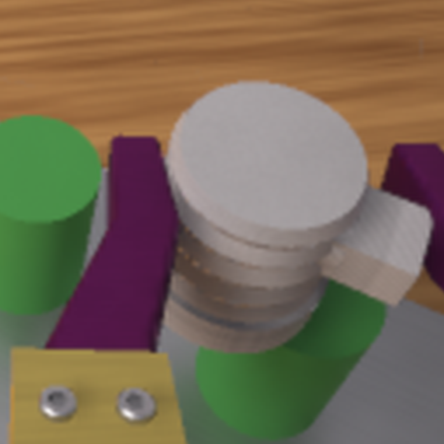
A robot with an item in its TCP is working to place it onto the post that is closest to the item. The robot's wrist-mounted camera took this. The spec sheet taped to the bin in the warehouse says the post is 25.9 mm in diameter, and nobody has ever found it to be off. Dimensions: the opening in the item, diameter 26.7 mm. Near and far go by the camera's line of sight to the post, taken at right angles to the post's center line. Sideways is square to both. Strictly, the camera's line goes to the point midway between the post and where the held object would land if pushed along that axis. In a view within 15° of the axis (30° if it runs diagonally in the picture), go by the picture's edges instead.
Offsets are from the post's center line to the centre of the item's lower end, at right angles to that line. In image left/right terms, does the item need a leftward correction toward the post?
No
